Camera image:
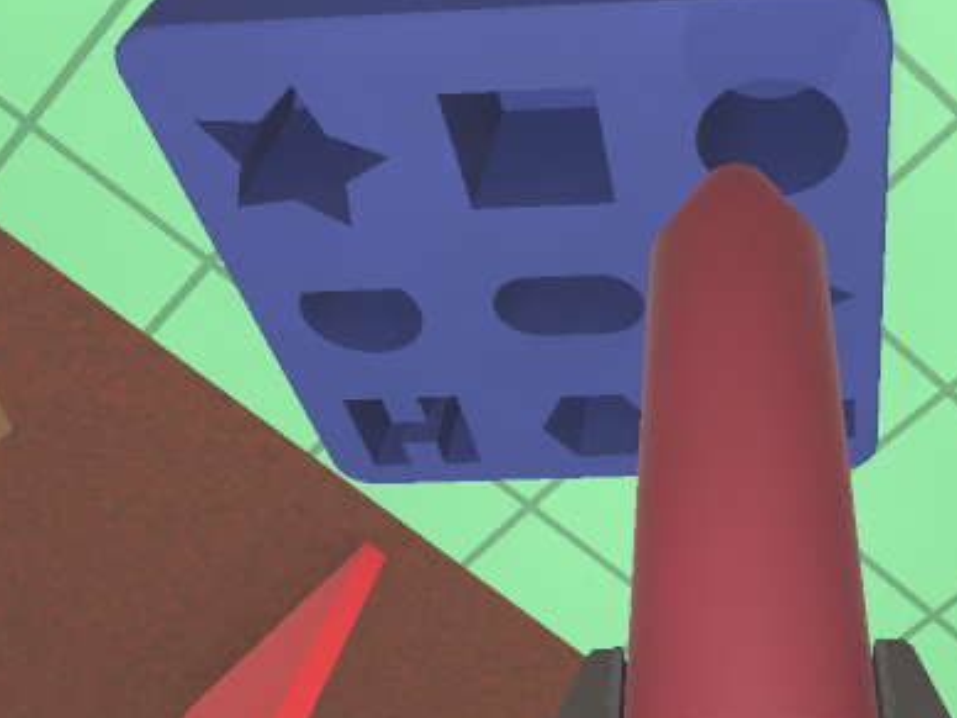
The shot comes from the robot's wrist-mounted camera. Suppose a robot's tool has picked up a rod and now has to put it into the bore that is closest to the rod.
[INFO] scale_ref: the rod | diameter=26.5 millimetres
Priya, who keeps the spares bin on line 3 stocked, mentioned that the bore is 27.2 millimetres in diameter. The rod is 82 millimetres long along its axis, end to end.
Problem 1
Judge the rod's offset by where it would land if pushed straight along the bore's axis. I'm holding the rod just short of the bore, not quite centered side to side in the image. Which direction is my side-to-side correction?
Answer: Rightward.
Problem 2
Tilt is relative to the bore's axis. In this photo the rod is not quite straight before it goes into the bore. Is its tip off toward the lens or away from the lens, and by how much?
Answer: Toward the lens, 3°
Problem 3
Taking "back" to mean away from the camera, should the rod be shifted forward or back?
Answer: back
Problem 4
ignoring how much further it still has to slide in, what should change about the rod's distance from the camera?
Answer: make it farther
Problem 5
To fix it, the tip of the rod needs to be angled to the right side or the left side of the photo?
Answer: It needs to be angled to the right side.
